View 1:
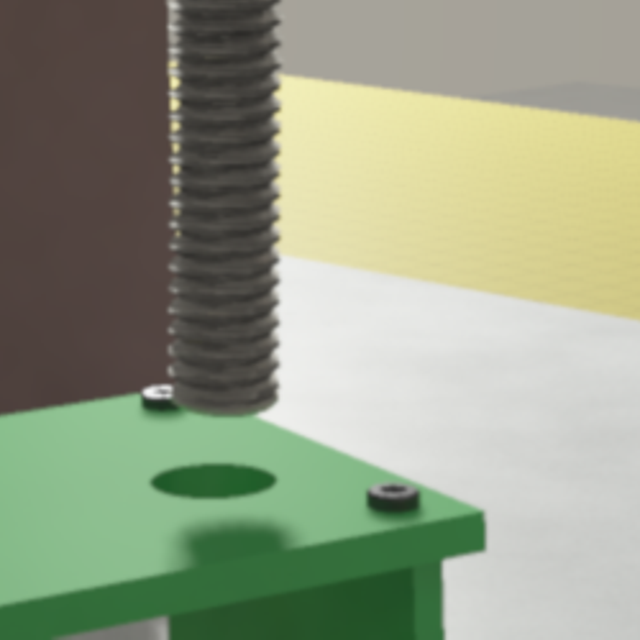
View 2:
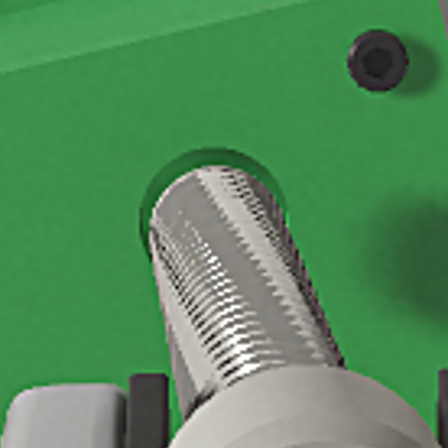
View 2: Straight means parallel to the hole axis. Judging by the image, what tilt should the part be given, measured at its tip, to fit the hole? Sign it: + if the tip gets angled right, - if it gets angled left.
4.7°
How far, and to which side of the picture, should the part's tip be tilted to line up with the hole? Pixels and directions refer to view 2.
4.7° to the right
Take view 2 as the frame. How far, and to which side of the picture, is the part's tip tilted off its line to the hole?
4.7° to the left
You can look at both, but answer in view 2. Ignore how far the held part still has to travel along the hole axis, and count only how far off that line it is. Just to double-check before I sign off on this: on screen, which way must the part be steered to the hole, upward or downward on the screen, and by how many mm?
Downward, 1.2 mm
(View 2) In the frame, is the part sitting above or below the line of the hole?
Above
